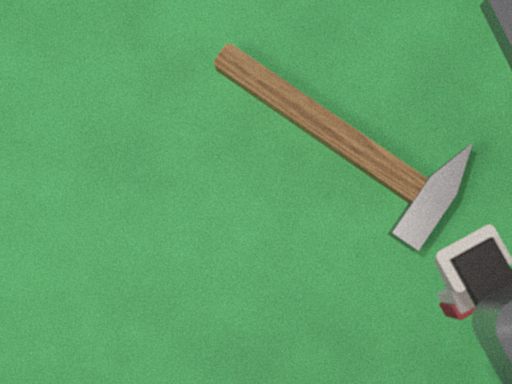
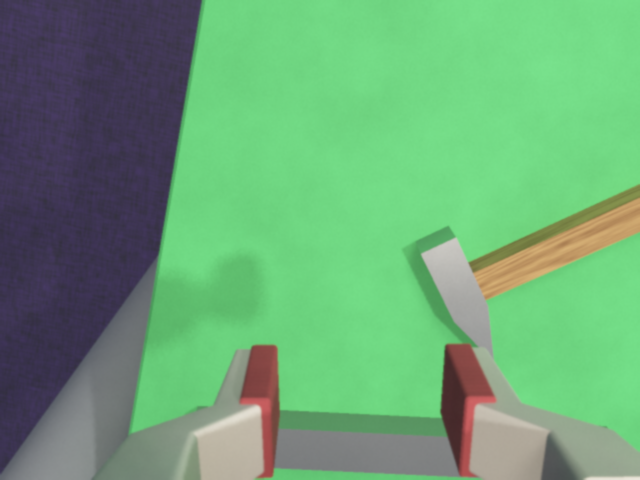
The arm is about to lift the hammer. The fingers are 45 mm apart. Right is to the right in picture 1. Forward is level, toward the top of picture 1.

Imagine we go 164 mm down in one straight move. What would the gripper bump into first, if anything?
Nothing
